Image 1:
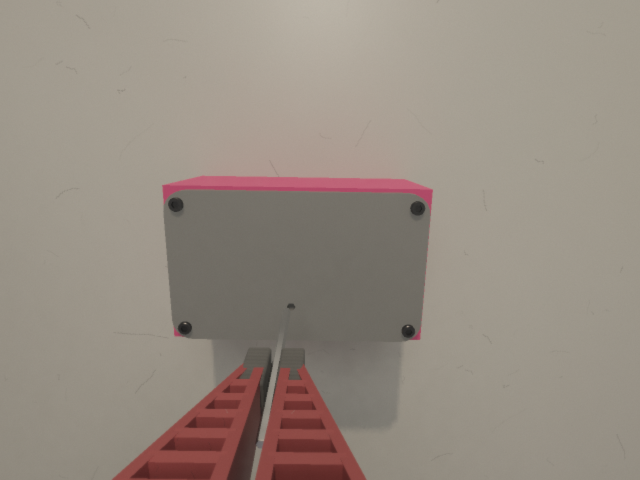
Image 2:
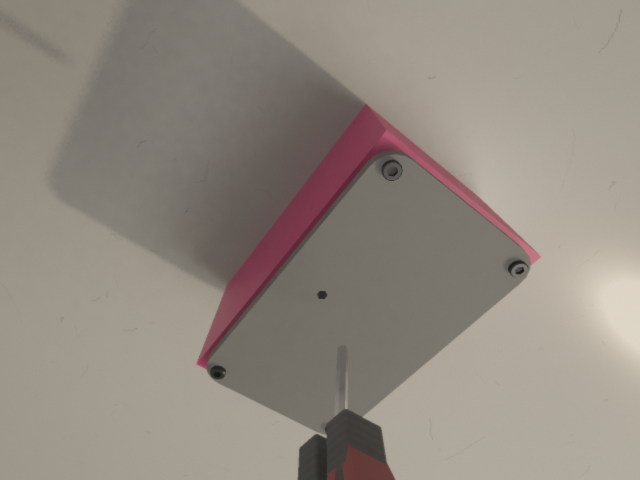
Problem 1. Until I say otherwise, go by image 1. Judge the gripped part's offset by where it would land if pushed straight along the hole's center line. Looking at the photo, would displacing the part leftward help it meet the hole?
No
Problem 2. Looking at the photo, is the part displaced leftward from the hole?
Yes
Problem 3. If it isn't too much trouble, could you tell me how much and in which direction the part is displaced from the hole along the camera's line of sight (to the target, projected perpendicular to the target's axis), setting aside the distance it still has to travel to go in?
7.1 mm toward the camera
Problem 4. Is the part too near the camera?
Yes
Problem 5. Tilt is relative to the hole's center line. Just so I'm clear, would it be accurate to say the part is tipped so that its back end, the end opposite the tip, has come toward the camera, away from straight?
No
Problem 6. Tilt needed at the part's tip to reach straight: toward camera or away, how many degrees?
Away, 6°
